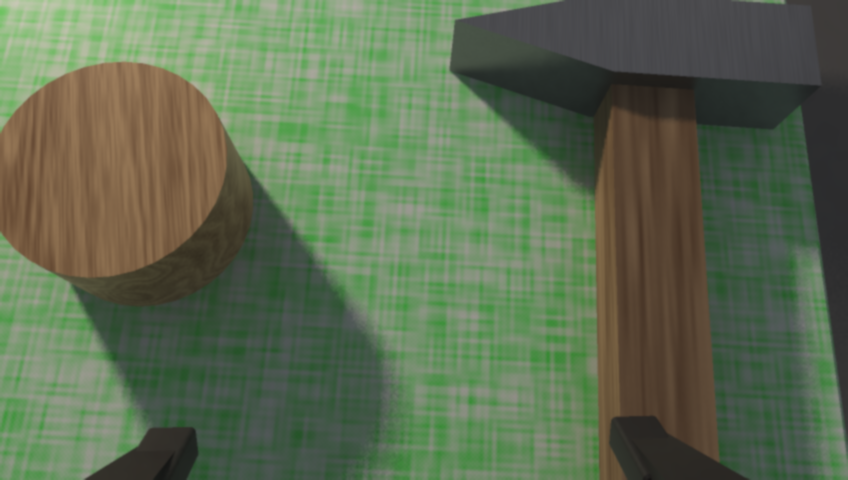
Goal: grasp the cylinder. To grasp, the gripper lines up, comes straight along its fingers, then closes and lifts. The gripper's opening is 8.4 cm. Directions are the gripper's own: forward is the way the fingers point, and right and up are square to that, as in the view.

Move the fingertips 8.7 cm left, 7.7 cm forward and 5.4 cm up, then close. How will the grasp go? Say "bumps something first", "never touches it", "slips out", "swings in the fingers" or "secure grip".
secure grip

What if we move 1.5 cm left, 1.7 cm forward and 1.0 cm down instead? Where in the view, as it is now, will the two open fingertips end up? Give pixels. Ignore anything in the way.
[158, 439] and [522, 430]

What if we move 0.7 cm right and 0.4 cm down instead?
[232, 456] and [639, 446]

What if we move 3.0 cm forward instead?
[232, 370] and [573, 362]

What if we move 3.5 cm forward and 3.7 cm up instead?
[223, 220] and [577, 214]
